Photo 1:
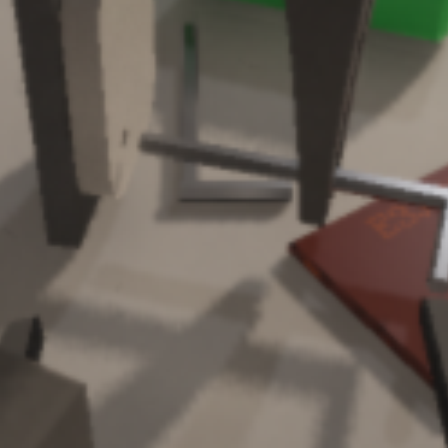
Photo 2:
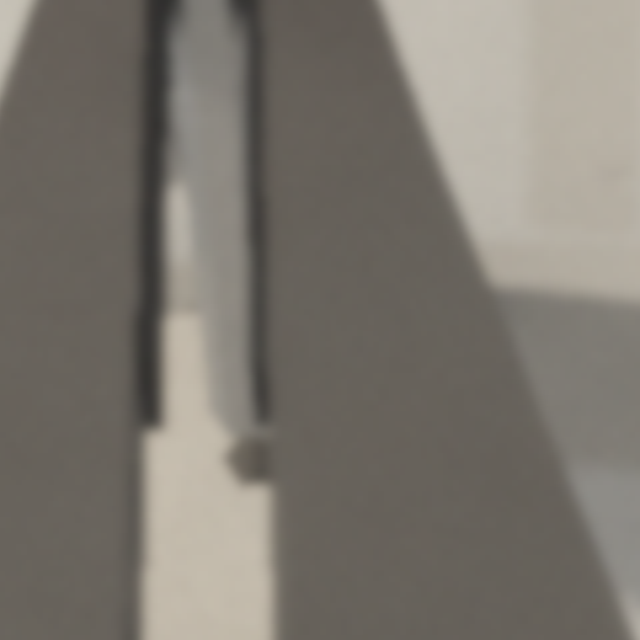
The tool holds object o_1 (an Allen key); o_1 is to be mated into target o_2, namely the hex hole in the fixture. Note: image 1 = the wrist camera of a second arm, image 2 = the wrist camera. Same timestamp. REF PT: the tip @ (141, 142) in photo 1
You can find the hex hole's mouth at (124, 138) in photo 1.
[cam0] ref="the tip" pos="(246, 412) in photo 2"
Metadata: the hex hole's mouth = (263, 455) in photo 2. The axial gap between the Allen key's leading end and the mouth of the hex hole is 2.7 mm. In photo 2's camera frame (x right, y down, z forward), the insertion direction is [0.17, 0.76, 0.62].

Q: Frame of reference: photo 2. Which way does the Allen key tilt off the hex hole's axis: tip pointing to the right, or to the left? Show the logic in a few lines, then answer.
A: Tip at (246, 412)
30 mm back along its center line: (208, 8)
If it were straight, that would be at (148, 11)
The difference has a component of 59.6 px to the right
At about 21.13 px/mm, that's 59.6 / 21.13 = 2.8 mm
Its tail end leans asin(2.8 / 30) = 5° that way, so its tip points to the left
Final answer: left

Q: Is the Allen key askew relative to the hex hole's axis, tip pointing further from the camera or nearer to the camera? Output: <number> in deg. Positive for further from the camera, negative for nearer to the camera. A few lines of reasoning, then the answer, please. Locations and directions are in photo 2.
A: If it were straight, the Allen key would be seen about 40° from end-on
It's seen about 39° from end-on
Its tail end leans 40 - 39 = 1° nearer to the camera, so its tip points further from the camera
Final answer: 1

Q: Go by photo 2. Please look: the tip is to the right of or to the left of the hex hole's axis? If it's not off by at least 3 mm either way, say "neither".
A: neither

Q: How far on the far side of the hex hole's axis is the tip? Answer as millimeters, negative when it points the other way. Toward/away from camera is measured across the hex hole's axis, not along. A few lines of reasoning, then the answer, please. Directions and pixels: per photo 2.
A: Photo 2: tip at (246, 412), hex hole at (263, 455)
Photo 1: tip at (141, 142), hex hole at (124, 138)
Let g be the gap along the axis, d the offset away from photo 2's camera, and s the offset to the right in photo 2
s ≈ -0.3 mm
In photo 2 it looks 2.4 mm out along the axis: 0.63 g + 0.78 d = 2.4
In photo 1 it looks 2.8 mm out along the axis: 0.98 g + 0.17 d - 0.13 s = 2.8
Solving: g = 2.7 mm, d = 0.9 mm
Final answer: 0.9
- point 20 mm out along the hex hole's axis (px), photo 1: (240, 152)
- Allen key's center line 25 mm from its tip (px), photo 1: (283, 169)
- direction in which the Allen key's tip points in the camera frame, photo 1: [-0.96, -0.21, 0.18]
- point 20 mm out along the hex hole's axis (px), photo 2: (202, 204)
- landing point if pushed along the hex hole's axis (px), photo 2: (253, 444)
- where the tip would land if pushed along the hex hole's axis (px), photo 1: (125, 140)

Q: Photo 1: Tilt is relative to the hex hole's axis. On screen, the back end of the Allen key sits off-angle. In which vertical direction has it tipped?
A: Down
